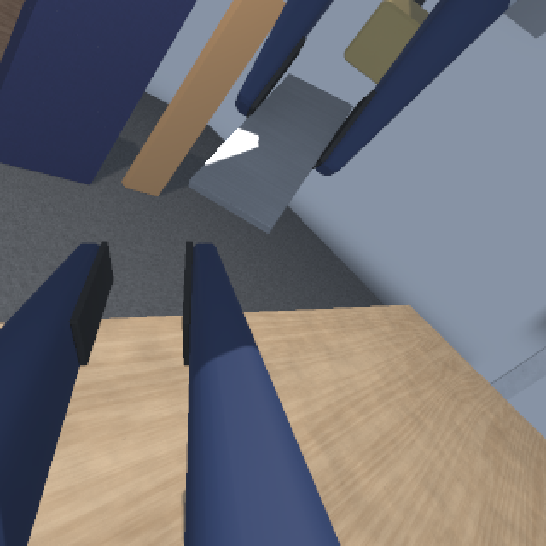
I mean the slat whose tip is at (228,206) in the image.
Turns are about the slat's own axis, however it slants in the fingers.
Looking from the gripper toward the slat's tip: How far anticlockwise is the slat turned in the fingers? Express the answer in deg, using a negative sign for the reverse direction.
-12
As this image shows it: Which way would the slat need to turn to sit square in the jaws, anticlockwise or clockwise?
Clockwise
